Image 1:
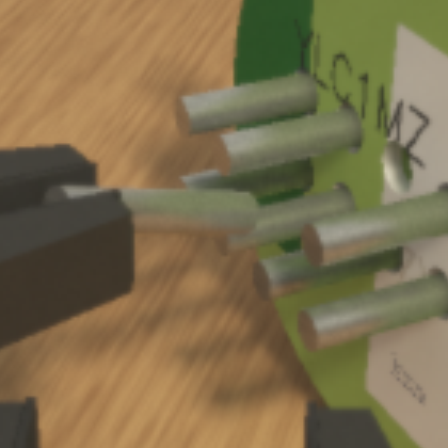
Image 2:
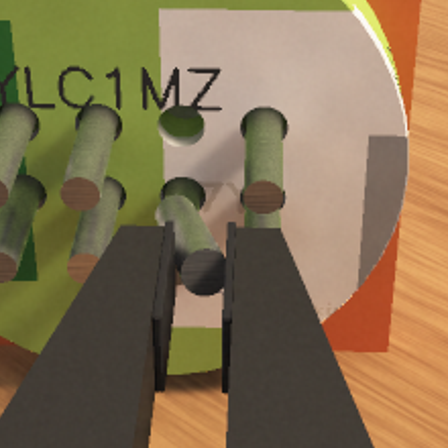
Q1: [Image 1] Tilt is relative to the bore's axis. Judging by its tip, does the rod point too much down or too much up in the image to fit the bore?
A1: down
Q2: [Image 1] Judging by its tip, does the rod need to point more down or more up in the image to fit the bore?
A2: up
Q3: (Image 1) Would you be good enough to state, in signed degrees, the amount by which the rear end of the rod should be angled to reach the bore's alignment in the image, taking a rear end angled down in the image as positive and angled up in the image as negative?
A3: +11°
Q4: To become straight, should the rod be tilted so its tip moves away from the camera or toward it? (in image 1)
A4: It should be tilted so its tip moves toward the camera.
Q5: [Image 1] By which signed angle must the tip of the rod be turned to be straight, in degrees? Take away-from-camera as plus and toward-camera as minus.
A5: -20°
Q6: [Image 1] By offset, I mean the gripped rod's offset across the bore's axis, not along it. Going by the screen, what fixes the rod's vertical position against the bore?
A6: Bring it higher
